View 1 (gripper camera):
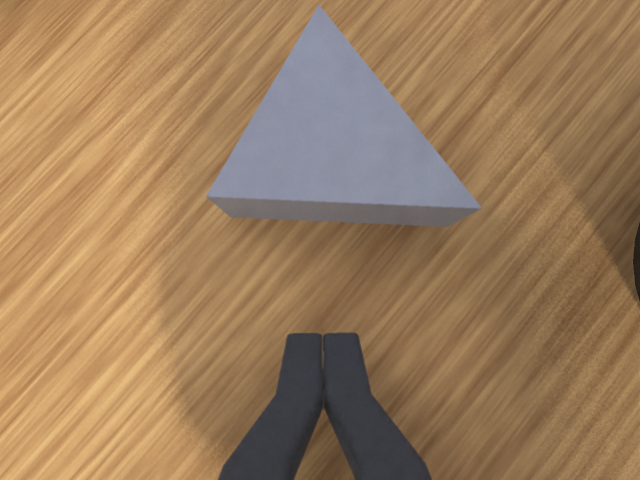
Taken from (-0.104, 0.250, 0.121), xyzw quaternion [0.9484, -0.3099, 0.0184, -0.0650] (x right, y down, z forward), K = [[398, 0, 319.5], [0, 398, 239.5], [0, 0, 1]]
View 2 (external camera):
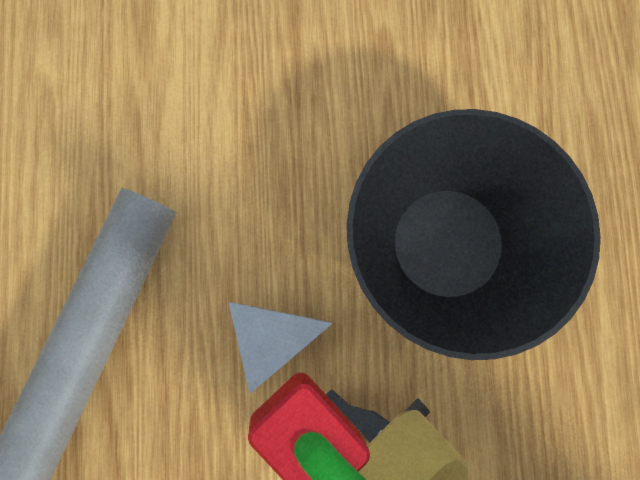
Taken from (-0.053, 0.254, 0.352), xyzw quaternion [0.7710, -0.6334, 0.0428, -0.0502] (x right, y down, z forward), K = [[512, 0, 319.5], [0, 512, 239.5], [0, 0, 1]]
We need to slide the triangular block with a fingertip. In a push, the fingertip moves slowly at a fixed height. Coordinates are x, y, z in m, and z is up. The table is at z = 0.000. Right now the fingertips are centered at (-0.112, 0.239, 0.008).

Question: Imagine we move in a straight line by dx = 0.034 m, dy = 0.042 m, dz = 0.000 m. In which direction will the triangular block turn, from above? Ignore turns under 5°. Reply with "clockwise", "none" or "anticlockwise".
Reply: none

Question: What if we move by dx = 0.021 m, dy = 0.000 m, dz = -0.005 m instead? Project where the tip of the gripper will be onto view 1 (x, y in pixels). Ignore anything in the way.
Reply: (379, 299)

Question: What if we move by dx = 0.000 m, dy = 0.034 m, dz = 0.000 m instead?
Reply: (252, 246)

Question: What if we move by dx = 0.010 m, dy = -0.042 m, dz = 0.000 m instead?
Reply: (448, 453)
